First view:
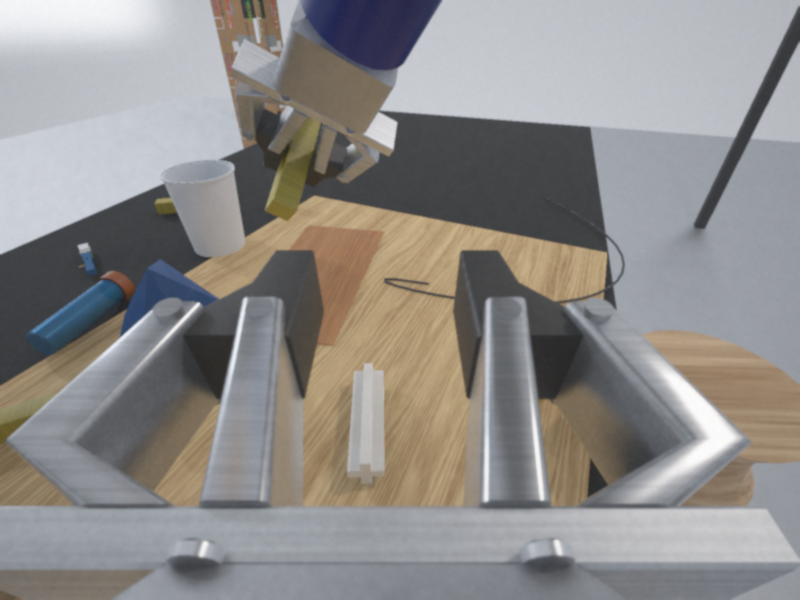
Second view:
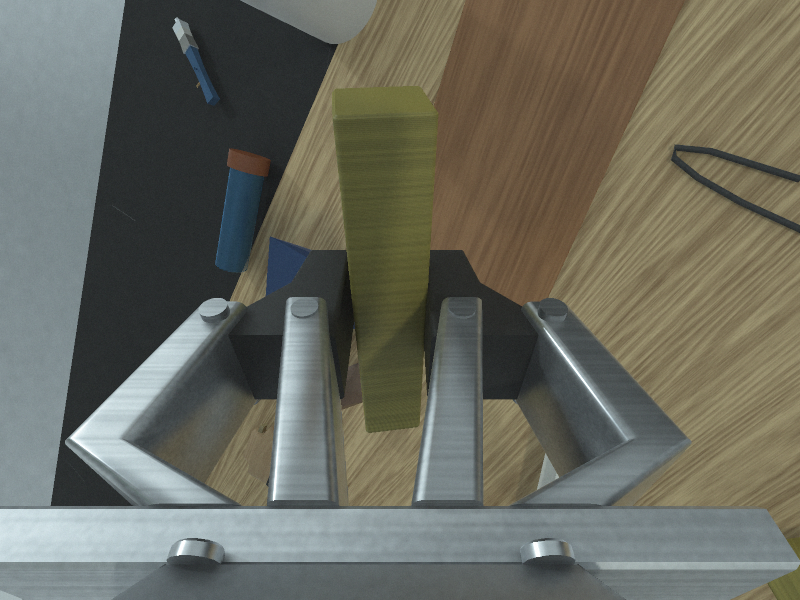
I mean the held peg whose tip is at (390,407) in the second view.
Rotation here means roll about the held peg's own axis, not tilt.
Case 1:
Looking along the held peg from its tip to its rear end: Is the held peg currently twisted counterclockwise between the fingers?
no
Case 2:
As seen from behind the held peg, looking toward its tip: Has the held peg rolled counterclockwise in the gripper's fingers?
yes
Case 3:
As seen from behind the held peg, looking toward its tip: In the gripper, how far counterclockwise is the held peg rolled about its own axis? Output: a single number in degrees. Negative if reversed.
8
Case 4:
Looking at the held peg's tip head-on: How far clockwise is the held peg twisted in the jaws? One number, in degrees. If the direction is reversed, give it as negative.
8
